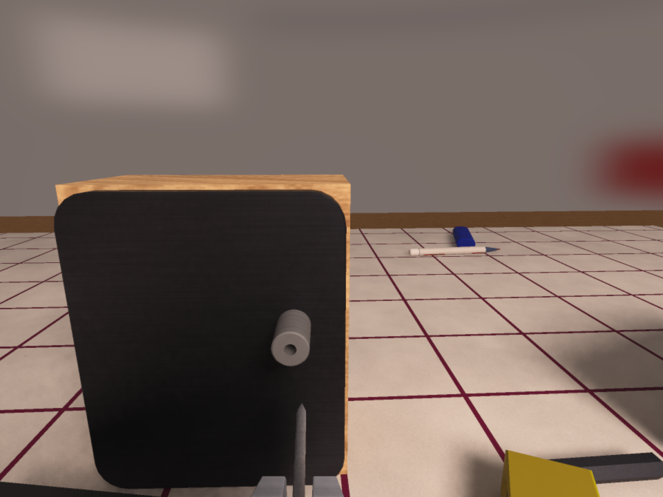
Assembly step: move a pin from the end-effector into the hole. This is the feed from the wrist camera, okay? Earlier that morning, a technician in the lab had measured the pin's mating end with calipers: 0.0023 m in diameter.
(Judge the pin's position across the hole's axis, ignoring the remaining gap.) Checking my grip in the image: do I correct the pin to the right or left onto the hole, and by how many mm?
Left, 4.3 mm

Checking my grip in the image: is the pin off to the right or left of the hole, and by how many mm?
Right, 4.3 mm

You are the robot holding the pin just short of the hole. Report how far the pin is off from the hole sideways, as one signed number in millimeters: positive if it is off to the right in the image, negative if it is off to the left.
+4.3 mm

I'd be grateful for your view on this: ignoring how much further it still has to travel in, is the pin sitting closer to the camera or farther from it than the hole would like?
farther

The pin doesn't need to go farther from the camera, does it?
No, it doesn't.

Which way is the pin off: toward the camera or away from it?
Away from the camera, 14.0 mm.

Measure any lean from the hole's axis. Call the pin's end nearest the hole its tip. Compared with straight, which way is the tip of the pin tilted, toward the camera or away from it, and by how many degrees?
Away from the camera, 3°

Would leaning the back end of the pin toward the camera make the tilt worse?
Yes
